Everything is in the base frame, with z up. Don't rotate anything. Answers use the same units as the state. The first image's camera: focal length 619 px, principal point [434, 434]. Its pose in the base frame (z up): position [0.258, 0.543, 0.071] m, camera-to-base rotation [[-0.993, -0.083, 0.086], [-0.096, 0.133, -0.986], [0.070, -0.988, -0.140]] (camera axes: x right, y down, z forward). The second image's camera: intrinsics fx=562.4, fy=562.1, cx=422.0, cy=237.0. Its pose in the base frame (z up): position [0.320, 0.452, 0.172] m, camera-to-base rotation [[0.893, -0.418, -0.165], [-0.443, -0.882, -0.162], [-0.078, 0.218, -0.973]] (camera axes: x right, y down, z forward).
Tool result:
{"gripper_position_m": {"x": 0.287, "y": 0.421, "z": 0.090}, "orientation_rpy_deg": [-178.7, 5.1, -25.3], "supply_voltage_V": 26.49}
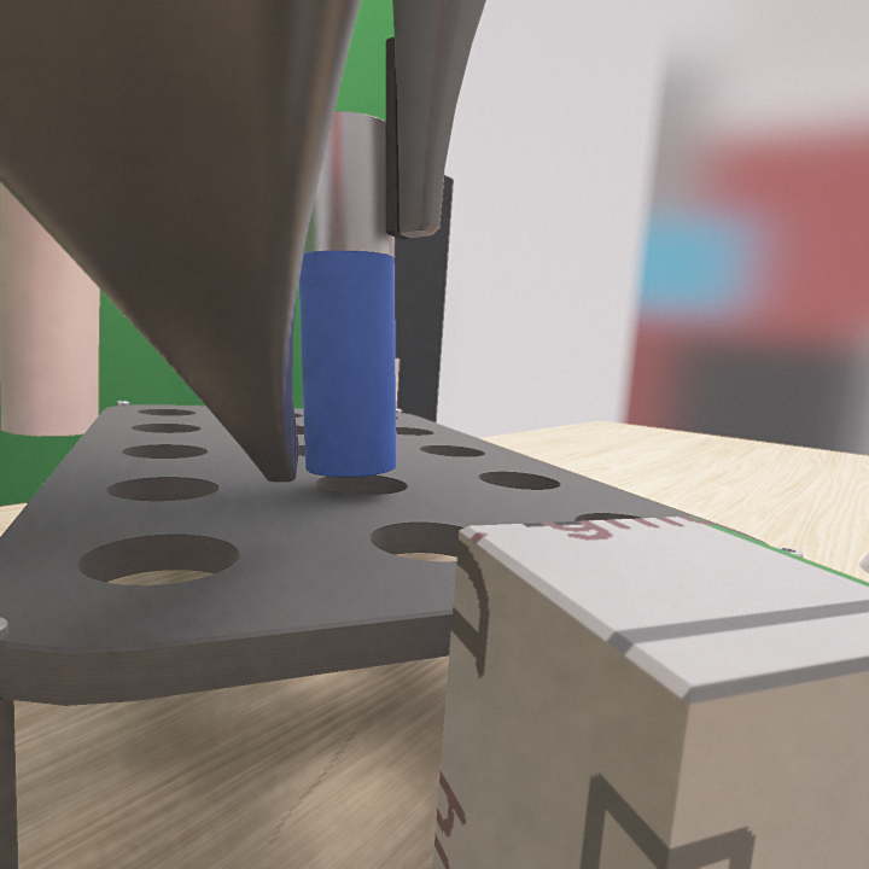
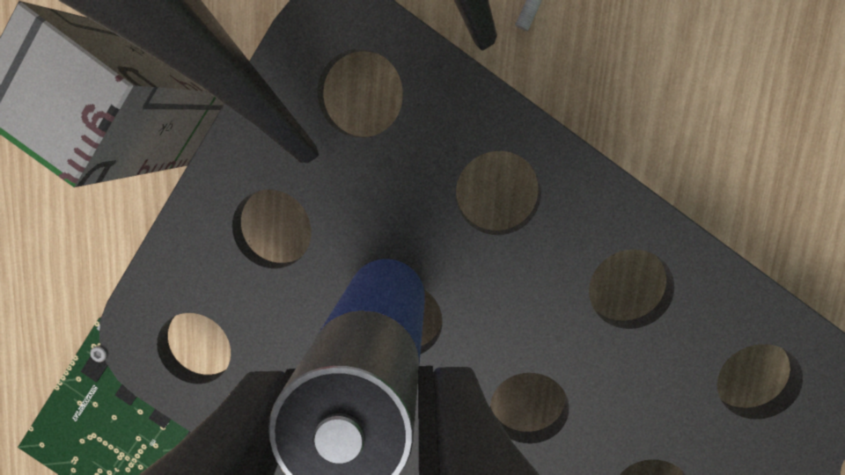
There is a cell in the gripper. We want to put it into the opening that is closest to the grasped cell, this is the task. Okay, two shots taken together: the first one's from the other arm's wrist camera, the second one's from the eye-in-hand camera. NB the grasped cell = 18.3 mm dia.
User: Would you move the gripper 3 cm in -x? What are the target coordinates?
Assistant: {"x": 0.257, "y": 0.421, "z": 0.090}

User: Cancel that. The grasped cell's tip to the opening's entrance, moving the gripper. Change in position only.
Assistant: {"x": -0.001, "y": -0.009, "z": -0.005}
